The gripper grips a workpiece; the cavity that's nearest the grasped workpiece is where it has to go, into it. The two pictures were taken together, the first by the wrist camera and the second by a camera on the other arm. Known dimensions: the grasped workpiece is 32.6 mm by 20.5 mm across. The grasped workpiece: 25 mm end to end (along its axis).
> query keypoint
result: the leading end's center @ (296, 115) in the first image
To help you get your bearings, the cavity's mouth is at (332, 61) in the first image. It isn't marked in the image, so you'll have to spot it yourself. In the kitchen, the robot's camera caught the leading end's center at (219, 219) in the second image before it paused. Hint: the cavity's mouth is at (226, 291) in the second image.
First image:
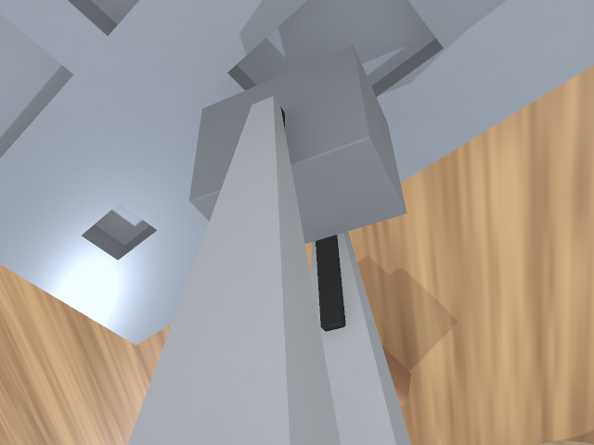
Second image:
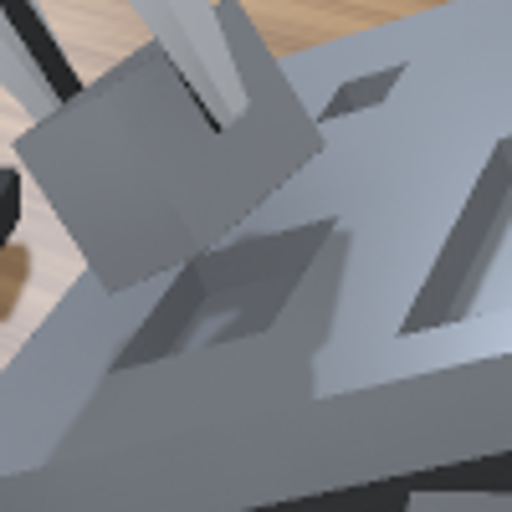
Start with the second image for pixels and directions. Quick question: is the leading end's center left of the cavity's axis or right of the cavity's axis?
right
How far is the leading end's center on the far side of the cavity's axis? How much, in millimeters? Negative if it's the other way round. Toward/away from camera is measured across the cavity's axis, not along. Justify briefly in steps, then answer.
The second image: leading end at (219, 219), cavity at (226, 291)
The first image: leading end at (296, 115), cavity at (332, 61)
Let g be the gap along the axis, d the offset away from the second image's camera, and s the offset to the right in the second image
s ≈ 3.1 mm
In the second image it looks 9.8 mm out along the axis: 0.95 g + 0.31 d = 9.8
In the first image it looks 10.7 mm out along the axis: 0.4 g + 0.84 d - 0.37 s = 10.7
Solving: g = 6.8 mm, d = 10.9 mm
=> 10.9
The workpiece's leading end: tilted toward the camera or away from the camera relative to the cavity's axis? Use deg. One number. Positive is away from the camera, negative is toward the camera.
-8
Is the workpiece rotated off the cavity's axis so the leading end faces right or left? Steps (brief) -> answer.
Leading end at (219, 219)
20 mm back along its center line: (143, 99)
If it were straight, that would be at (163, 92)
The difference has a component of 20.8 px left
At about 7.19 px/mm, that's 20.8 / 7.19 = 2.9 mm
Its back end leans asin(2.9 / 20) = 8° that way, so its leading end points right
=> right
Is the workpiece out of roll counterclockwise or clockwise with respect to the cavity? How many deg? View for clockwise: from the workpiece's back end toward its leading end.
clockwise, 17 deg
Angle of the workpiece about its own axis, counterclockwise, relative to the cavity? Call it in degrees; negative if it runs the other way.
-17
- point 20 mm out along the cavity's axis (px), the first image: (331, 108)
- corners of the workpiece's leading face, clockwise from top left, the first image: (202, 107), (353, 44), (387, 122), (251, 171)
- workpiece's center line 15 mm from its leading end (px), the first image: (298, 166)
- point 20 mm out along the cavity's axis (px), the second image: (169, 163)
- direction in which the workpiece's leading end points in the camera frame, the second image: [0.53, 0.82, 0.22]
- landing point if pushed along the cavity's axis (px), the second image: (237, 261)
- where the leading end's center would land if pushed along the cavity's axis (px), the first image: (298, 99)
